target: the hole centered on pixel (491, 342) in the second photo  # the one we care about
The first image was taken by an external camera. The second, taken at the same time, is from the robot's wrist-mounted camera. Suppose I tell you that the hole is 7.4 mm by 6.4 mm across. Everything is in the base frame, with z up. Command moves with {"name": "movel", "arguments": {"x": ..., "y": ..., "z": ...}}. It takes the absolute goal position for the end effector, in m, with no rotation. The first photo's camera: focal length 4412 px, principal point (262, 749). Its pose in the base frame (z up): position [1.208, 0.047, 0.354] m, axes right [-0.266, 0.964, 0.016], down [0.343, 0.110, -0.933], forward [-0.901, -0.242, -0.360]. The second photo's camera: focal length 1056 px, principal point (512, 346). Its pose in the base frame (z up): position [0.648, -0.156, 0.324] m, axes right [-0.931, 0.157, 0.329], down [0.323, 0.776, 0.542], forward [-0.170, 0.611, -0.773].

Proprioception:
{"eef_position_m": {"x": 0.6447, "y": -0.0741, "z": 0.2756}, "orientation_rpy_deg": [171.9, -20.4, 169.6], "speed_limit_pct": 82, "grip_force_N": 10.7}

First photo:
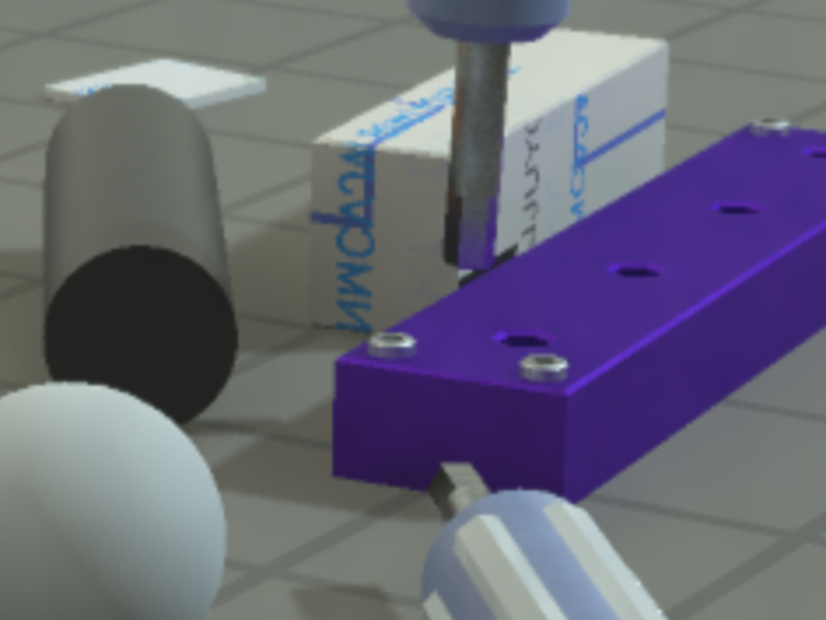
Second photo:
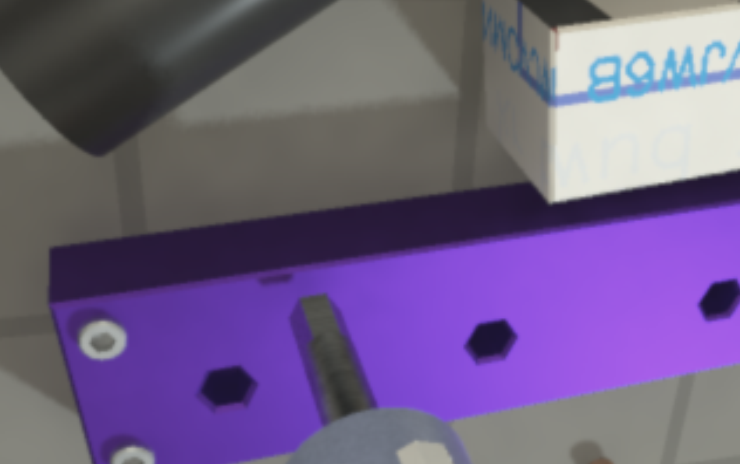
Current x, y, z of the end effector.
{"x": 0.6447, "y": -0.0741, "z": 0.2756}

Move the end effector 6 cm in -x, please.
{"name": "movel", "arguments": {"x": 0.5847, "y": -0.0741, "z": 0.2756}}
